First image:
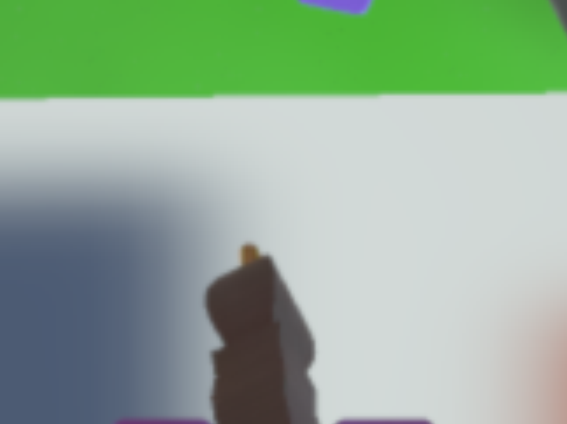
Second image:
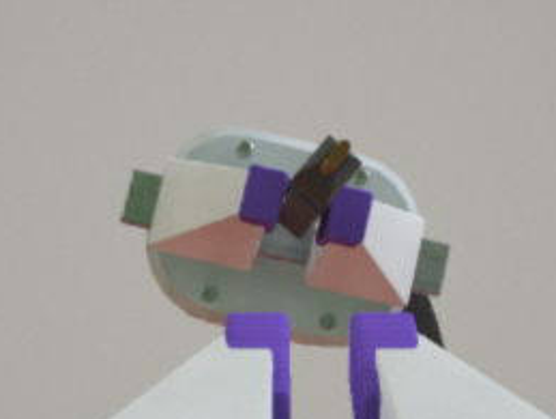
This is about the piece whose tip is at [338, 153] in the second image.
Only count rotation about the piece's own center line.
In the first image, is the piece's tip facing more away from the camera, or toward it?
Away

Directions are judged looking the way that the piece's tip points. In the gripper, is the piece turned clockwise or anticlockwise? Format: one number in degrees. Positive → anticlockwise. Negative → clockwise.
27
